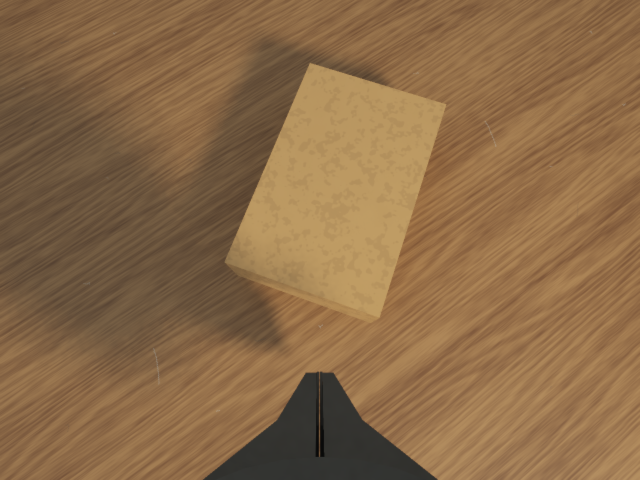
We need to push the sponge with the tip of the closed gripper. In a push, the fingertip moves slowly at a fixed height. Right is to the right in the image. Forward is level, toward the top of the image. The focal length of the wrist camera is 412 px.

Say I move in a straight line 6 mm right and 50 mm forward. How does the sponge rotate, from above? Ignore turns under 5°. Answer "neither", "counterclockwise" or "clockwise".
neither
